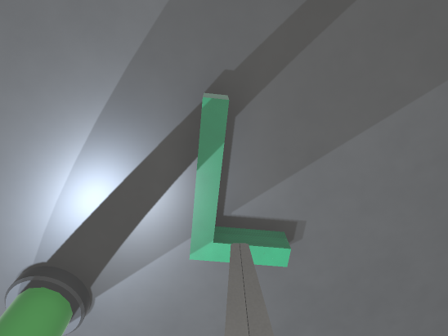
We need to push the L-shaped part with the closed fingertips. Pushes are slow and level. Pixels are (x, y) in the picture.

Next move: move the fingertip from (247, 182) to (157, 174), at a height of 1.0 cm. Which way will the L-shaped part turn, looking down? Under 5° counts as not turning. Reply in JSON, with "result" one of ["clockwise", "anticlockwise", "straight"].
{"result": "anticlockwise"}
